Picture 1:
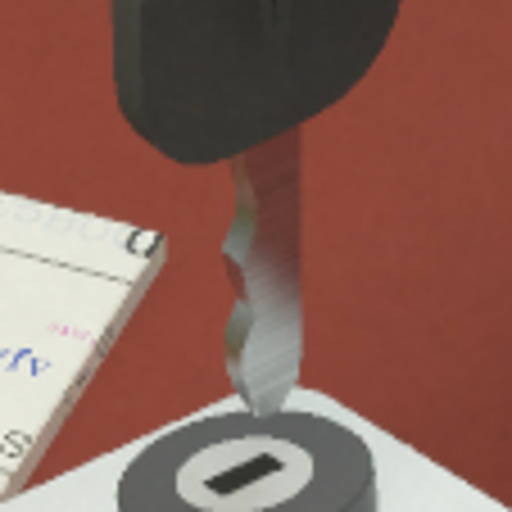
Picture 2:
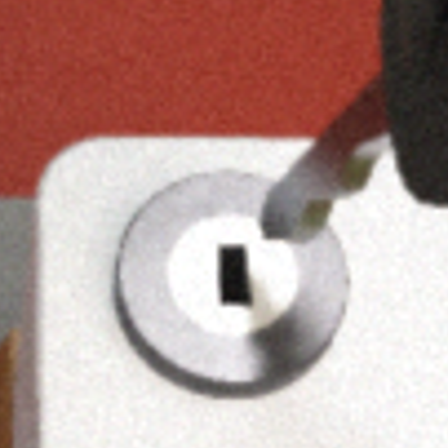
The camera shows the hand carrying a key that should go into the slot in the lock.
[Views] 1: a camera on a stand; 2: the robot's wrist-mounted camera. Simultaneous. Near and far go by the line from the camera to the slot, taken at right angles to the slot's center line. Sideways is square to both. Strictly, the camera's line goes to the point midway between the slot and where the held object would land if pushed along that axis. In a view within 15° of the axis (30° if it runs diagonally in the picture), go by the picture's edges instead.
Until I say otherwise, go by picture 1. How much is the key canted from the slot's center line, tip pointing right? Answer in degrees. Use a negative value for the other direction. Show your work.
Tip at (261, 407)
30 mm back along its center line: (260, 127)
If it were straight, that would be at (219, 92)
The difference has a component of 36.1 px right
At about 12.21 px/mm, that's 36.1 / 12.21 = 3.0 mm
Its back end leans asin(3.0 / 30) = 6° that way, so its tip points left
So: -6

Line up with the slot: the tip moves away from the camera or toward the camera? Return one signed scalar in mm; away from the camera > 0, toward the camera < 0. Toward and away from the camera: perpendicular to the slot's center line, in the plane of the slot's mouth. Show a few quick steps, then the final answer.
Picture 1: tip at (261, 407), slot at (244, 474)
Picture 2: tip at (271, 234), slot at (233, 274)
Let g be the gap along the axis, d the offset away from picture 1's camera, and s the offset to the right in picture 1
s ≈ 2.3 mm
In picture 1 it looks 5.6 mm out along the axis: 0.85 g + 0.52 d = 5.6
In picture 2 it looks 2.2 mm across the axis (right is positive): -0.98 d + 0.18 s = 2.2
Solving: g = 7.7 mm, d = -1.8 mm
So: 1.8

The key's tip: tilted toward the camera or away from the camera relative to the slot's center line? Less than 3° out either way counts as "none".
away

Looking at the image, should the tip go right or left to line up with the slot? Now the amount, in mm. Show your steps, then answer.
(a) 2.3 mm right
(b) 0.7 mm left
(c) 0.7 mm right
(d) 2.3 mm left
Tip at (261, 407), slot at (244, 474)
Gap along the axis ≈ 7.7 mm
Pushed straight in, it lands at (271, 481)
Its miss has a component of 26.0 px right
Scale that way ≈ 11.18 px/mm
Offset = 26.0 / 11.18 = 2.3 mm
So: d

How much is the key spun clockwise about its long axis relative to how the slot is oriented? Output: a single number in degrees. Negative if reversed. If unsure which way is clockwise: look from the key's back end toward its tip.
-2
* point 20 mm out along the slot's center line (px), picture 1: (216, 276)
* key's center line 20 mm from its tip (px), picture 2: (355, 149)
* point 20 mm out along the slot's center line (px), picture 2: (262, 190)
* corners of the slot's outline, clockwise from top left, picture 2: (213, 241), (248, 242), (252, 308), (216, 308)
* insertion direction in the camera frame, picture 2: [0.00, 0.39, 0.92]
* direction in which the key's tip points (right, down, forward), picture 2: [-0.22, 0.36, 0.91]
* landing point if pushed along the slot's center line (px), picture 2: (260, 265)
